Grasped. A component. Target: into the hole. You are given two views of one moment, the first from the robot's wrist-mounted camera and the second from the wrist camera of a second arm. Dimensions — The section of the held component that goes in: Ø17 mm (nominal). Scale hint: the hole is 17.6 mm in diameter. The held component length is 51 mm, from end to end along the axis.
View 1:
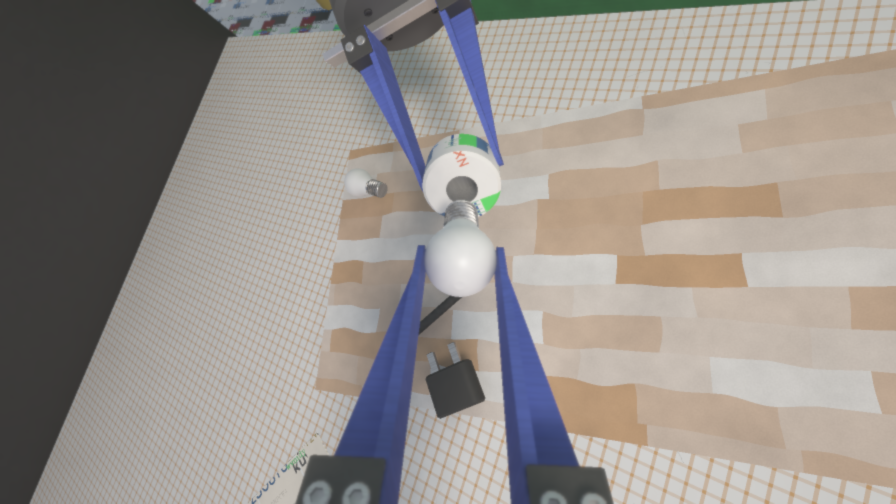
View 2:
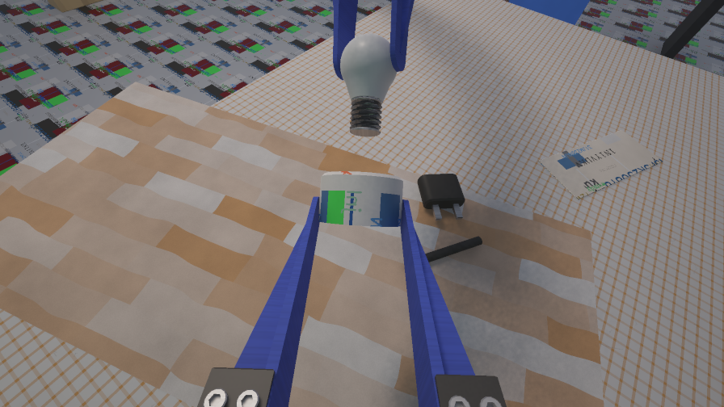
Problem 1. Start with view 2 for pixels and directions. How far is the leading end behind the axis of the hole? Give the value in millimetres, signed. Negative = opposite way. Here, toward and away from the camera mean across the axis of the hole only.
0
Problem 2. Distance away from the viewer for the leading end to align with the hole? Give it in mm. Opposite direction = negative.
0
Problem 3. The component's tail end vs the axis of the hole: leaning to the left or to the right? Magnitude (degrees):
0°
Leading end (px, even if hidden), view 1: (461, 213)
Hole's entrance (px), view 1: (462, 190)
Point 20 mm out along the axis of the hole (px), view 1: (461, 210)
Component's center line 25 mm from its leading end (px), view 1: (460, 244)
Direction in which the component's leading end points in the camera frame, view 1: [0.04, -0.62, 0.78]
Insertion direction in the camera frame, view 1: [0.04, -0.62, 0.78]
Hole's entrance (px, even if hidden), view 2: (362, 176)
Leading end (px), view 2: (364, 133)
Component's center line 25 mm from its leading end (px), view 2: (367, 86)
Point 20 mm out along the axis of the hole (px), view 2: (364, 139)
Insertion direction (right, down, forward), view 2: [-0.06, 1.00, -0.03]
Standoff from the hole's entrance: 23 mm
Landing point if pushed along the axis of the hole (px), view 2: (362, 176)
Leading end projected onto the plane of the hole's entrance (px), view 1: (462, 190)
